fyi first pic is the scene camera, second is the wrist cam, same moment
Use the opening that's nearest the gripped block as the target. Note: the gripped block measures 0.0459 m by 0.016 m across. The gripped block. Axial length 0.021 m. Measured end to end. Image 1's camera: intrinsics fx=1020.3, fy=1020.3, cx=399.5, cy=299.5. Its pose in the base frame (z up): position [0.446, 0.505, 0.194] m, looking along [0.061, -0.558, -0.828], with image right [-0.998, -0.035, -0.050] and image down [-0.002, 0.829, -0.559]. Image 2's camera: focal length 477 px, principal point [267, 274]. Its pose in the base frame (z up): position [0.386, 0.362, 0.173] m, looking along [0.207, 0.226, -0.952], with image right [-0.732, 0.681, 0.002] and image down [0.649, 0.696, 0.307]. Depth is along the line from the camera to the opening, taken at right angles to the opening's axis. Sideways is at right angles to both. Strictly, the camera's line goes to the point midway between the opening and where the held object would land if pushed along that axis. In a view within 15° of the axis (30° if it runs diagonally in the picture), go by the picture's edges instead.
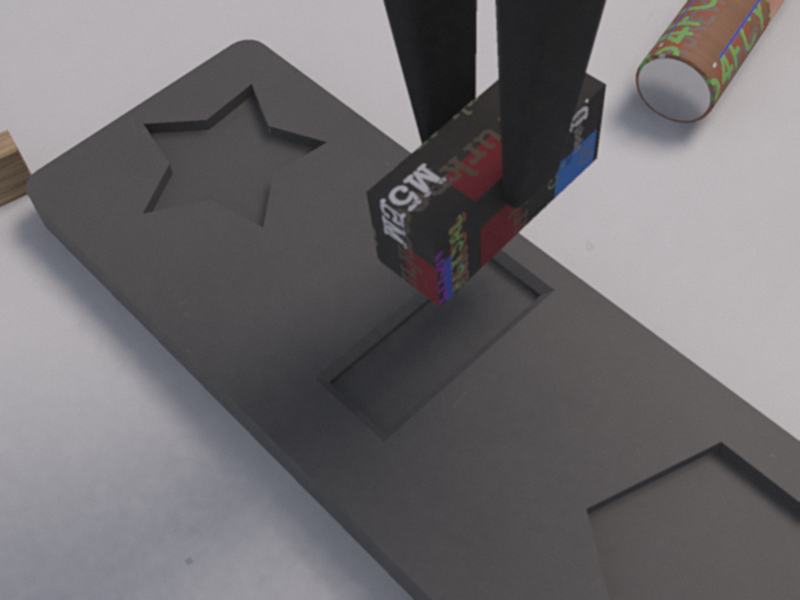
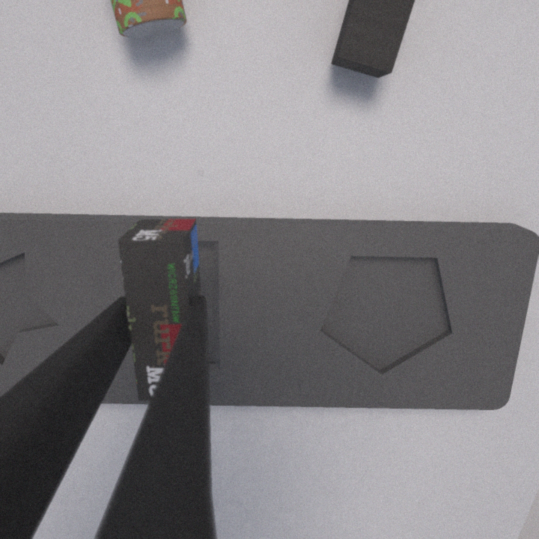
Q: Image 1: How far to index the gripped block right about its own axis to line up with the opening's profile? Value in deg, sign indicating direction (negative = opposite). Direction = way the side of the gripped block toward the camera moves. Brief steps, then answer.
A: Across its leading end, its midline runs from [459, 187] to [521, 230]
Matched to the opening, that would run from [460, 187] to [520, 231]
So it's rolled about 2° right
Answer: -2
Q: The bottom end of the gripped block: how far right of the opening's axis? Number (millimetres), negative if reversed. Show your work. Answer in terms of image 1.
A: Leading end at [490, 208], opening at [437, 333]
Gap along the axis ≈ 27.2 mm
Pushed straight in, it lands at [487, 288]
Its miss has a component of 49.9 px right
Scale that way ≈ 4.7 px/mm
Offset = 49.9 / 4.7 = 10.6 mm
Answer: 10.6
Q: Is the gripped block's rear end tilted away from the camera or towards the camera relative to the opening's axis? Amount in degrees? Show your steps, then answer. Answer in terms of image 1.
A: Leading end at [490, 208]
20 mm back along its center line: [489, 140]
If it were straight, that would be at [492, 137]
The difference has a component of 2.5 px towards the camera
At about 4.17 px/mm, that's 2.5 / 4.17 = 0.6 mm
Its rear end leans asin(0.6 / 20) = 2° that way, so its leading end points away from the camera
Answer: towards, 2°
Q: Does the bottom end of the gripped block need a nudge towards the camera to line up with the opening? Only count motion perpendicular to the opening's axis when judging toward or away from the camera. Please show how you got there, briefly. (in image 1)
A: Image 1: leading end at [490, 208], opening at [437, 333]
Image 2: leading end at [174, 293], opening at [190, 308]
Let g be the gap along the axis, d the offset away from image 1's camera, and s the offset to the right in image 1
s ≈ 10.6 mm
In image 1 it looks 23.7 mm out along the axis: 0.53 g + 0.85 d - 0.04 s = 23.7
In image 2 it looks -2.3 mm out along the axis: 0.4 g - 0.38 d - 0.84 s = -2.3
Solving: g = 27.3 mm, d = 11.4 mm
Answer: yes
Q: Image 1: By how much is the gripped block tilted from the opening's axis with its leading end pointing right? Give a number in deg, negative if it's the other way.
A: 2
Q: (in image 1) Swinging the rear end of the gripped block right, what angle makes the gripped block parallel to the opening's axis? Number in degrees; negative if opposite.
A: 2
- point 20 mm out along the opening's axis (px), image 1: [435, 278]
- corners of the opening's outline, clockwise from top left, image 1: [328, 377], [484, 247], [541, 290], [383, 429]
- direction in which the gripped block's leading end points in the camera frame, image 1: [0.08, 0.53, 0.84]
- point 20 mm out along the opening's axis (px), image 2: [181, 331]
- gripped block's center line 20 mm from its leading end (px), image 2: [160, 323]
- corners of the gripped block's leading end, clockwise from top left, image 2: [139, 219], [196, 218], [205, 360], [155, 361]
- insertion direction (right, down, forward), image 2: [0.00, -0.31, 0.95]
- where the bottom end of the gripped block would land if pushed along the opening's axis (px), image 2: [188, 267]
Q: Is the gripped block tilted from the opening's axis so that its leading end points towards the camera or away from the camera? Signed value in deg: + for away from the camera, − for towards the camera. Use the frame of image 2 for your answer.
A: -2
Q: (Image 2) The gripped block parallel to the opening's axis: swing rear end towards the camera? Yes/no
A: yes
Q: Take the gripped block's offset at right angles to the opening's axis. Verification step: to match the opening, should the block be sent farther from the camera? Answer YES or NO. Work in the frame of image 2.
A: YES
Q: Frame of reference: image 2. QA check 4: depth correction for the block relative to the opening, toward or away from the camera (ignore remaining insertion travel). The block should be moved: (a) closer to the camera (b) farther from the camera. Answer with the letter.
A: b
